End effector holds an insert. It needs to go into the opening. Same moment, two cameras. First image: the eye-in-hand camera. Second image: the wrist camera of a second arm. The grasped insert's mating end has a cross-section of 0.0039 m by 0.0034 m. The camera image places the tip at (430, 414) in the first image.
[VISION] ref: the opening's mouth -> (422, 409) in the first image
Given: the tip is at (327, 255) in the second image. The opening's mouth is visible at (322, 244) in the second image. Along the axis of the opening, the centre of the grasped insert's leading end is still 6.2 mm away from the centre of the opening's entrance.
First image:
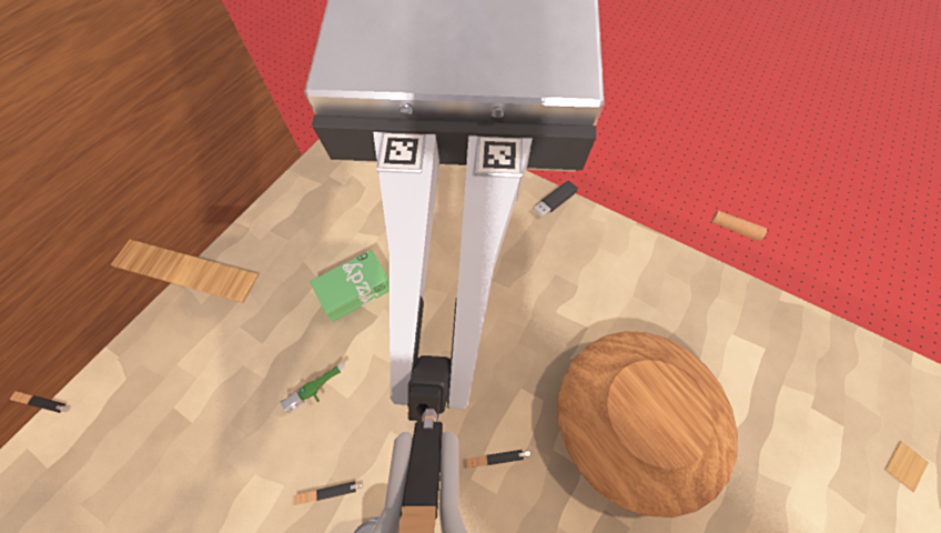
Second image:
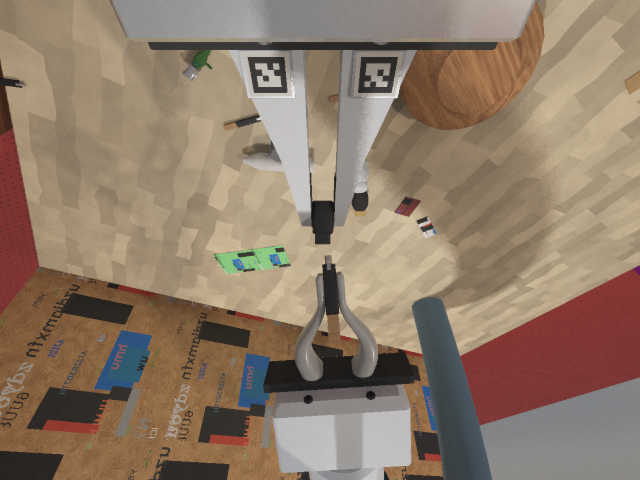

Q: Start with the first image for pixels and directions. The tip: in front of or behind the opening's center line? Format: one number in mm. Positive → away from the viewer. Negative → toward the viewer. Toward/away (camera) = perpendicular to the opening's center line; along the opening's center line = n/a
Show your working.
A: The first image: tip at (430, 414), opening at (422, 409)
The second image: tip at (327, 255), opening at (322, 244)
Let g be the gap along the axis, d the offset away from the first image's camera, and s the offset to the right in the first image
s ≈ 2.3 mm
In the first image it looks 0.8 mm out along the axis: 0.56 g + 0.83 d - 0.01 s = 0.8
In the second image it looks 6.2 mm out along the axis: 1.0 g + 0.03 d + 0.01 s = 6.2
Solving: g = 6.3 mm, d = -3.2 mm
So: -3.2
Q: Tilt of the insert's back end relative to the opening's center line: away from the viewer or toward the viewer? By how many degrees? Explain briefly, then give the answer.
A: If it were straight, the insert would be seen about 34° from end-on
It's seen about 36° from end-on
Its back end leans 36 - 34 = 2° away from the viewer, so its tip points toward the viewer
So: away, 2 deg
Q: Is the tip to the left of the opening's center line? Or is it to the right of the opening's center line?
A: right
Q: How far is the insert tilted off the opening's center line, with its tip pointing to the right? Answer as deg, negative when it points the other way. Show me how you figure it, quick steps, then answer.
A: Tip at (430, 414)
30 mm back along its center line: (419, 506)
If it were straight, that would be at (407, 500)
The difference has a component of 13.8 px to the right
At about 4.98 px/mm, that's 13.8 / 4.98 = 2.8 mm
Its back end leans asin(2.8 / 30) = 5° that way, so its tip points to the left
So: -5
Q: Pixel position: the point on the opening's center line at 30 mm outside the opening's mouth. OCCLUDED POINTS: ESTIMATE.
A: (399, 487)
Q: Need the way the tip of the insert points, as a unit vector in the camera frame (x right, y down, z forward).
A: [-0.02, -0.28, 0.96]
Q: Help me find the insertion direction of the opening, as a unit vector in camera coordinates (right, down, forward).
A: [0.06, -0.23, 0.97]
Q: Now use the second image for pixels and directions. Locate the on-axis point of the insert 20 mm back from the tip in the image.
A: (330, 291)
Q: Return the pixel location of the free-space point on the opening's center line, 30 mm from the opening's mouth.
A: (322, 298)
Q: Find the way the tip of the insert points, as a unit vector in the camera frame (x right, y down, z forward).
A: [-0.08, -1.00, 0.04]
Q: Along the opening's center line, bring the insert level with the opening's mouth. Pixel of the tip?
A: (328, 244)
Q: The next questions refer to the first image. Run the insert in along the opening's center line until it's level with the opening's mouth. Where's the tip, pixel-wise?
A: (433, 401)
